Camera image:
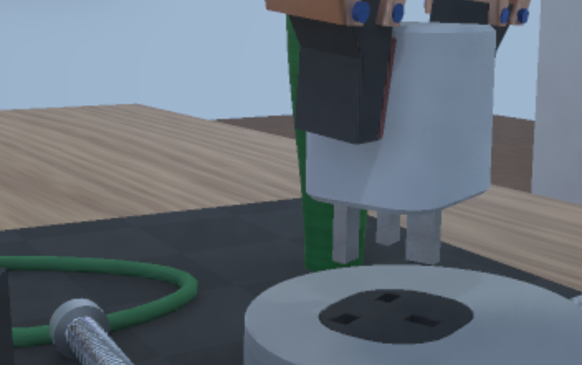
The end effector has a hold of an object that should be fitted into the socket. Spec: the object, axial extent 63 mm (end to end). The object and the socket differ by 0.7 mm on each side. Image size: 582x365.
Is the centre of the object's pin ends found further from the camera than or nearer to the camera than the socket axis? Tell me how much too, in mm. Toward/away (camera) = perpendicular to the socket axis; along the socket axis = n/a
nearer, 0.2 mm
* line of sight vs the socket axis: 71 degrees
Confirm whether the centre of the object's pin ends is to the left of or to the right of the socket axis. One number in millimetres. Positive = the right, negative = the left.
-0.4
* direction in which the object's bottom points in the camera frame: [-0.03, 1.00, 0.09]
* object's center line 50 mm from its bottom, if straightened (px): [404, 71]
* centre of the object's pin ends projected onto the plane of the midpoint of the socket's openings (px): [395, 314]
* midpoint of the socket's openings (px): [397, 314]
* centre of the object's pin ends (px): [397, 257]
